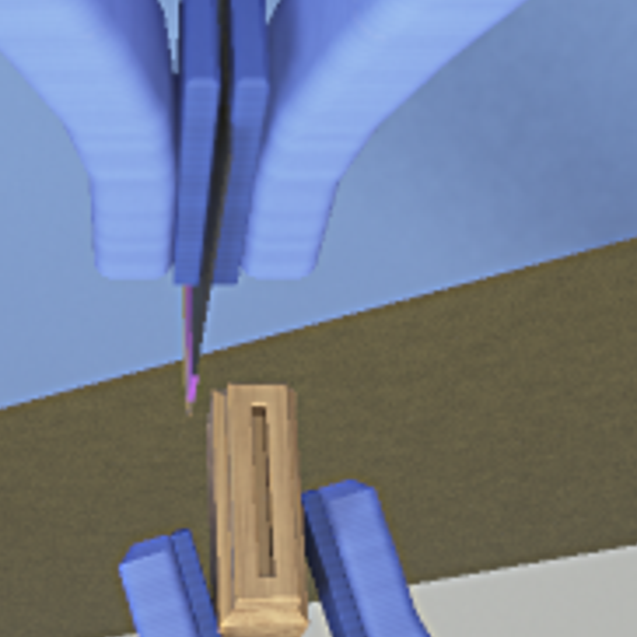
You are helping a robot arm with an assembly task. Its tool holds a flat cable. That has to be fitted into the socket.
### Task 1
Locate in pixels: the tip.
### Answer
[186, 330]

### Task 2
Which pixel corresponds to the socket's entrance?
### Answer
[263, 487]

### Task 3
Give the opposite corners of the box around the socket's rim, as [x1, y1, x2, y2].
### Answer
[252, 404, 274, 575]

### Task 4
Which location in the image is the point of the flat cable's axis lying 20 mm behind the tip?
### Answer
[199, 236]

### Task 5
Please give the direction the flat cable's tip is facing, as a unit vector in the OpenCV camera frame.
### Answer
[-0.05, 0.48, 0.87]

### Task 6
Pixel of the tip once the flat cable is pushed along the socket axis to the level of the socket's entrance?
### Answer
[180, 399]

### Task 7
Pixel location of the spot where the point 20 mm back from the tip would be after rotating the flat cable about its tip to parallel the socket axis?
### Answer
[193, 246]

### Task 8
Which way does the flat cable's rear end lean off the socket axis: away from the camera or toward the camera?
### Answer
Away

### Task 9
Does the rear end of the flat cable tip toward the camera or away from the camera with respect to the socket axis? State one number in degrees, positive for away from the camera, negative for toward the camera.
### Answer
+3

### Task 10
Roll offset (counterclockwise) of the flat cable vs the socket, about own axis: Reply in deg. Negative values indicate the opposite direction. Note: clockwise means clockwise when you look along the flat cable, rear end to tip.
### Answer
0

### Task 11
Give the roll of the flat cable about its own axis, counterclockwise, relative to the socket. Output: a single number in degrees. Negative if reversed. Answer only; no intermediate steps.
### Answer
0

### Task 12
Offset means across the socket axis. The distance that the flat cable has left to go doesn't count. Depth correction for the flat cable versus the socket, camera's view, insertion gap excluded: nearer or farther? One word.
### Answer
nearer

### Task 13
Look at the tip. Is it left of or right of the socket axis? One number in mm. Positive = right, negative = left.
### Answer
-11.9

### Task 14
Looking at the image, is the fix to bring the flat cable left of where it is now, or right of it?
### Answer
The fix is to bring it right.

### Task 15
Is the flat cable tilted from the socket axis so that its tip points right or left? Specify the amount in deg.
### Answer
Left, 1°

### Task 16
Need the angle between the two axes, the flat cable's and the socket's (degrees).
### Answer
3°
